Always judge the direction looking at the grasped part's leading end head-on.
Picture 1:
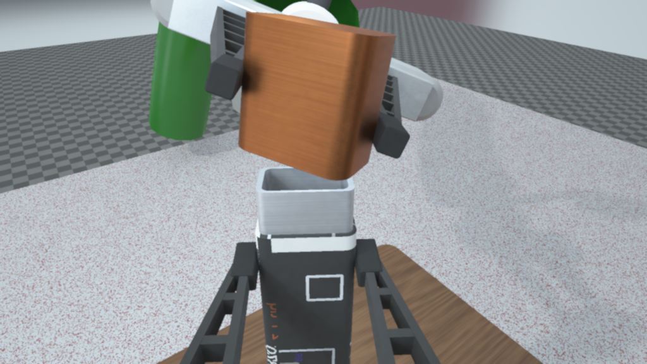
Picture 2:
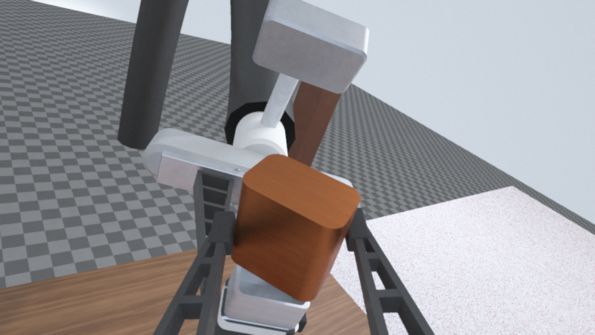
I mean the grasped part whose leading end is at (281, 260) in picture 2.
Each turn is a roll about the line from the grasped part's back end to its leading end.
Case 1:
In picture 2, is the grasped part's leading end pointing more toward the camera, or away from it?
Away
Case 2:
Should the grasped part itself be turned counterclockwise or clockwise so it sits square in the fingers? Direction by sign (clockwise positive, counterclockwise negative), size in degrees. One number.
29
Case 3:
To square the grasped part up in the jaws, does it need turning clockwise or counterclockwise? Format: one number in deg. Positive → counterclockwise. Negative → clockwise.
-29
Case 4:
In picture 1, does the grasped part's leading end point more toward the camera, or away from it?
Away
